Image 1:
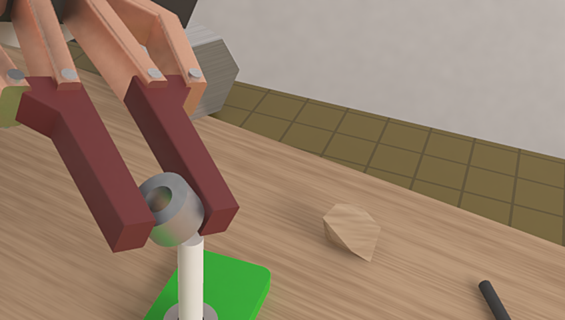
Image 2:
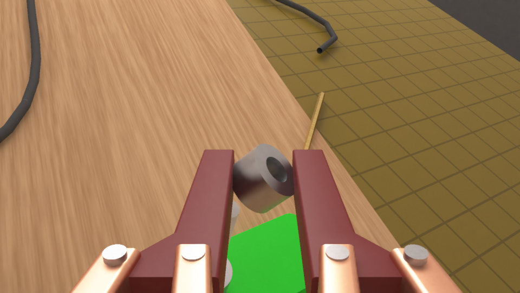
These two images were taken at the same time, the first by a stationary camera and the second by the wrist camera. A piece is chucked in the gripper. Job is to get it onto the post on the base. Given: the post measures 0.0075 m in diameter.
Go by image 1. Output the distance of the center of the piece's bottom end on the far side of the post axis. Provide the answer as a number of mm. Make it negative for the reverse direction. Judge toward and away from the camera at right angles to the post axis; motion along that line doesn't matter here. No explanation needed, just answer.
-3.4

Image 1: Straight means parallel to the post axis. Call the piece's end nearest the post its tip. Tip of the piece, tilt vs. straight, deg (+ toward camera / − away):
-15°

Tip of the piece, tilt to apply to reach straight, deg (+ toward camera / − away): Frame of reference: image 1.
15°

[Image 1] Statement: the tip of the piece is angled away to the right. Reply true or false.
true

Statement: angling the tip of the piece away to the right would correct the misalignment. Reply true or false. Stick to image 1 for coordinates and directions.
false

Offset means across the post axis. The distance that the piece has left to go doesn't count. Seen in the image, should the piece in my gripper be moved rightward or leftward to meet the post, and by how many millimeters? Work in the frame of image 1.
Rightward, 3.8 mm

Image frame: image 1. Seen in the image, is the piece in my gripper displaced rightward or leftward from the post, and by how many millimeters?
Leftward, 3.8 mm
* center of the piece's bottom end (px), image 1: x=176, y=220
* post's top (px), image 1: x=190, y=237
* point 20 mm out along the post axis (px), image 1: x=190, y=181
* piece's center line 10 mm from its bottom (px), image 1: x=159, y=200
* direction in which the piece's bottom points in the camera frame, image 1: [0.35, 0.58, 0.74]
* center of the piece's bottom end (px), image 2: x=250, y=187
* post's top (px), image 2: x=227, y=208
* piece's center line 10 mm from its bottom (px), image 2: x=274, y=170
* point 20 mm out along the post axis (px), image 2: x=241, y=162
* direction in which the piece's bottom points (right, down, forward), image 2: [-0.69, 0.53, 0.50]
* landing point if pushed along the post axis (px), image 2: x=243, y=208
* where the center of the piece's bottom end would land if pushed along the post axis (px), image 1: x=177, y=245
